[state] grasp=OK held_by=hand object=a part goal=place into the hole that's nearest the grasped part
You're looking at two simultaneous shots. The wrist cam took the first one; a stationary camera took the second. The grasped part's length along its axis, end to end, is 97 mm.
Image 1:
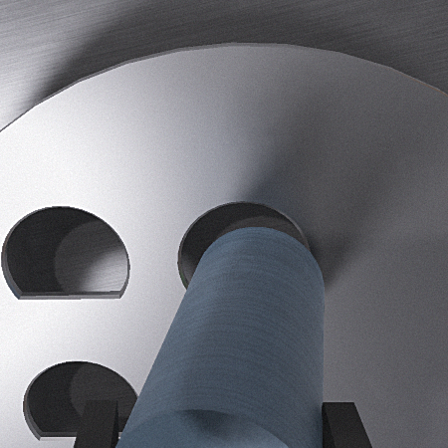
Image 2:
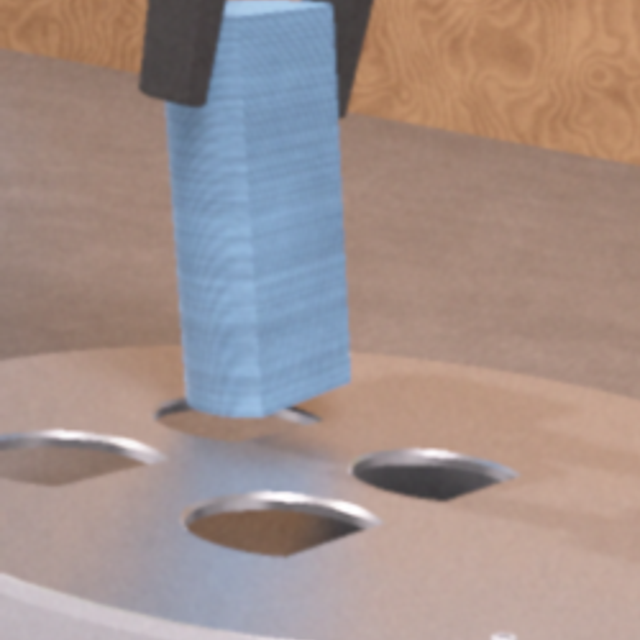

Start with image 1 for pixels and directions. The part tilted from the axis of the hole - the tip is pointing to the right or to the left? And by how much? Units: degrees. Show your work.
Tip at [258, 288]
50 mm back along its center line: [239, 372]
If it were straight, that would be at [267, 392]
The difference has a component of 26.3 px to the left
At about 4.0 px/mm, that's 26.3 / 4.0 = 6.6 mm
Its back end leans asin(6.6 / 50) = 8° that way, so its tip points to the right
Answer: right, 8 degrees
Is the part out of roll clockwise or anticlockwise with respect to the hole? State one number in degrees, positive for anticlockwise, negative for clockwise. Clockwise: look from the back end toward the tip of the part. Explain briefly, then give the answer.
Across its tip, its midline runs from [195, 281] to [324, 294]
Matched to the hole, that would run from [195, 284] to [324, 291]
So it's rolled about 3° clockwise
Answer: -3
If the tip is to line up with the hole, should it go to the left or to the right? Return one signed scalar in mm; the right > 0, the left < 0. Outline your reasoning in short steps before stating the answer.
Tip at [258, 288], hole at [243, 262]
Gap along the axis ≈ 7.5 mm
Pushed straight in, it lands at [257, 276]
Its miss has a component of 12.9 px to the right
Scale that way ≈ 3.07 px/mm
Offset = 12.9 / 3.07 = 4.2 mm
Answer: -4.2
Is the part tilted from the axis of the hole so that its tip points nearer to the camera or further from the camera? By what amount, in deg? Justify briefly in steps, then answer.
If it were straight, the part would be seen about 31° from end-on
It's seen about 25° from end-on
Its back end leans 31 - 25 = 6° nearer to the camera, so its tip points further from the camera
Answer: further, 6 degrees
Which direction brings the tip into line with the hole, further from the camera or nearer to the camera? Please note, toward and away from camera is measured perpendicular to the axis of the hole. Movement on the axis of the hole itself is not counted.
nearer
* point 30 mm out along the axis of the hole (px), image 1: [246, 313]
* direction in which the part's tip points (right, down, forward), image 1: [0.20, -0.22, 0.96]
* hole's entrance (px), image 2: [240, 419]
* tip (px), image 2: [271, 392]
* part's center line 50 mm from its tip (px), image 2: [259, 198]
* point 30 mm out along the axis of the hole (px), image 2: [253, 303]
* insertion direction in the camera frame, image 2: [-0.16, 0.97, 0.16]
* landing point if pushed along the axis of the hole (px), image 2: [268, 421]
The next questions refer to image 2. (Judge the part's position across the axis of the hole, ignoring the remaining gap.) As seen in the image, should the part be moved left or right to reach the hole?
Left
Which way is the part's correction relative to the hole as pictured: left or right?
Left
